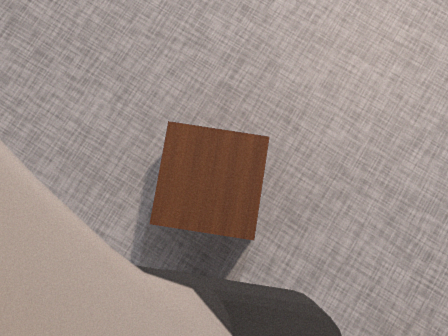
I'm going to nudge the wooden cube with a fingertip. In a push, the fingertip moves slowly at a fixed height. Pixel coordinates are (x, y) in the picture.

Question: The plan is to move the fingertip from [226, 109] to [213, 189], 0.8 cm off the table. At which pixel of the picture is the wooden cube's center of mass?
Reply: [212, 183]

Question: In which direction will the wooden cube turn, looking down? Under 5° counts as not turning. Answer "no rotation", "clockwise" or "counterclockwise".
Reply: no rotation
